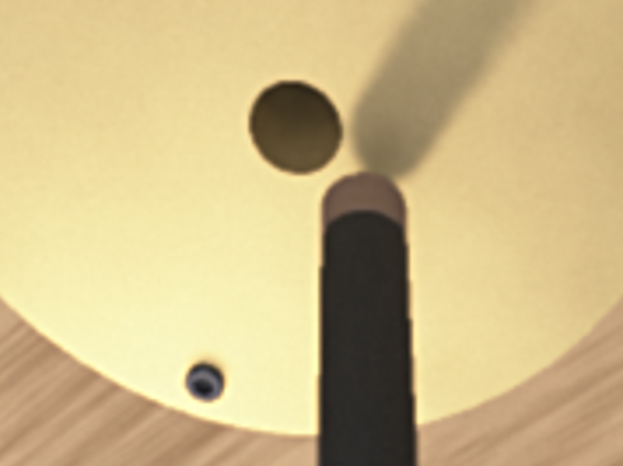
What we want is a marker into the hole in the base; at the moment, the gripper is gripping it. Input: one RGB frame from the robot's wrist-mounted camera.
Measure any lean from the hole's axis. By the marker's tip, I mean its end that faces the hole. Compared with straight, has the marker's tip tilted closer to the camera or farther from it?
Closer to the camera.

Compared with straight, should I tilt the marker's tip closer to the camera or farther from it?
Farther from the camera.

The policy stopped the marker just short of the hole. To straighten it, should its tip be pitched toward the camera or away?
Its tip should be pitched away from the camera.

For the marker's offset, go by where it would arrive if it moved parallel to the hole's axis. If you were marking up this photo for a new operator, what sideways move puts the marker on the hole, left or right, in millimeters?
Left, 11.9 mm

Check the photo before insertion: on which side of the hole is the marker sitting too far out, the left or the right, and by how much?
The right, 11.9 mm

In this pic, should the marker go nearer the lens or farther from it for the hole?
Nearer

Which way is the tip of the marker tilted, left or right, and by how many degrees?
Left, 7.8 degrees
